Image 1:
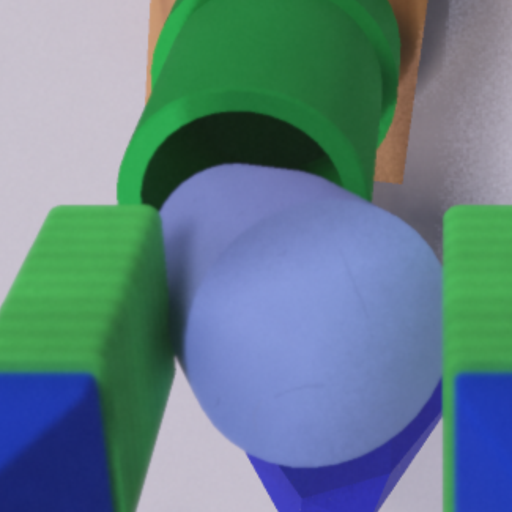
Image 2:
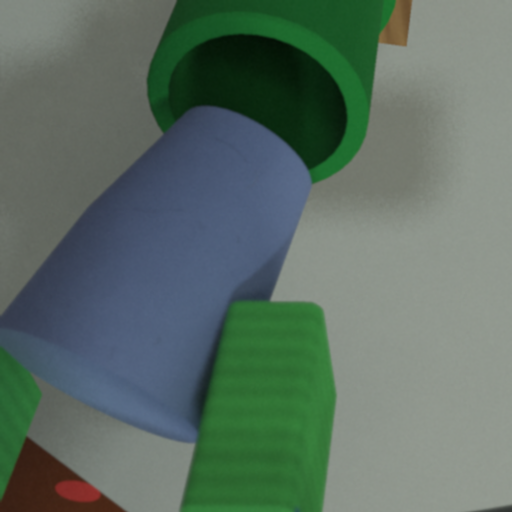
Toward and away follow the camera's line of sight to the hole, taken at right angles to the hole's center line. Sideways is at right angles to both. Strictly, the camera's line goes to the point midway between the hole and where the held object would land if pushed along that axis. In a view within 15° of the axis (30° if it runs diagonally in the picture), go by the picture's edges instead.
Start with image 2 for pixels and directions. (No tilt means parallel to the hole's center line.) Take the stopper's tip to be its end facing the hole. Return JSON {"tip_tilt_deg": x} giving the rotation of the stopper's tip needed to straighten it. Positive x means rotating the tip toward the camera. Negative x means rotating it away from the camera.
{"tip_tilt_deg": -20}
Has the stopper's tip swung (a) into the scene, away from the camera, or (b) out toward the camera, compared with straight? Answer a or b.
b
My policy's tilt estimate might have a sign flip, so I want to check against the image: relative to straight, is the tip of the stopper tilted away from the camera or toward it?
The tip is tilted toward the camera.
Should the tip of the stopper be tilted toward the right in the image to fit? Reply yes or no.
no
